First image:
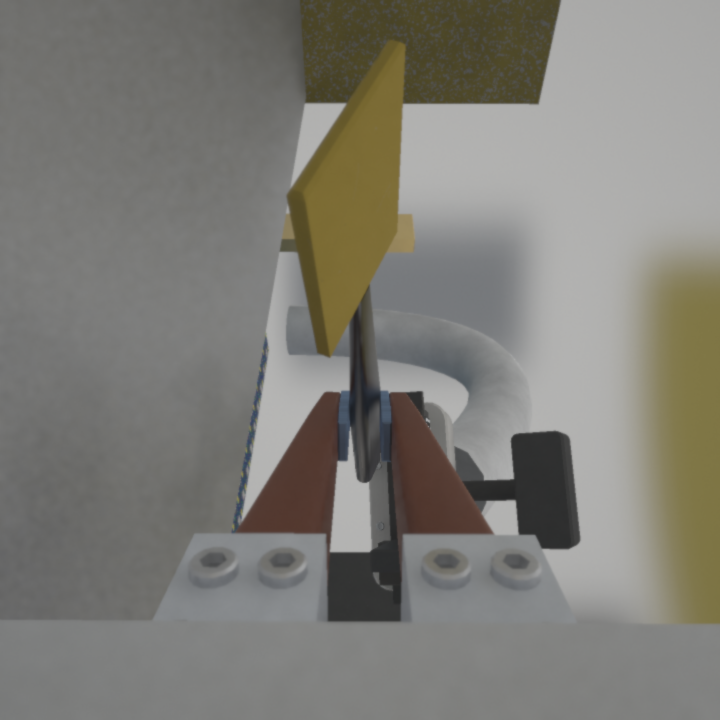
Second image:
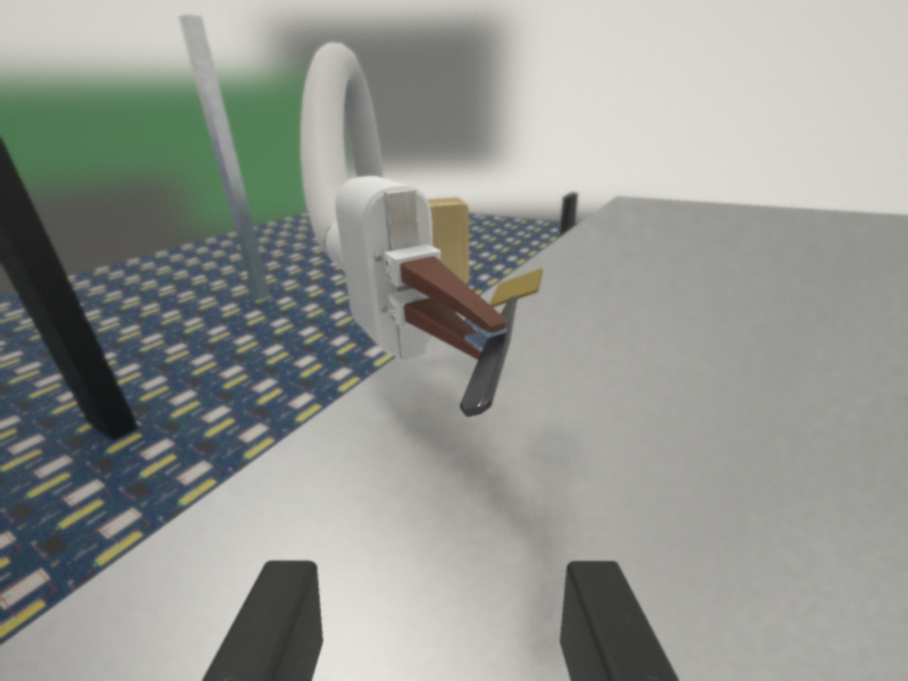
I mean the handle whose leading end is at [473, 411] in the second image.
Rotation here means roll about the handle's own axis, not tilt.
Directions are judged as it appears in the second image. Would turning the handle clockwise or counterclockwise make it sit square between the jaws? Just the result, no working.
Clockwise

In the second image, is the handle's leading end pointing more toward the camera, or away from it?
Toward

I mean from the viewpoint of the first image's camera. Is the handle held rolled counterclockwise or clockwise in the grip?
Clockwise
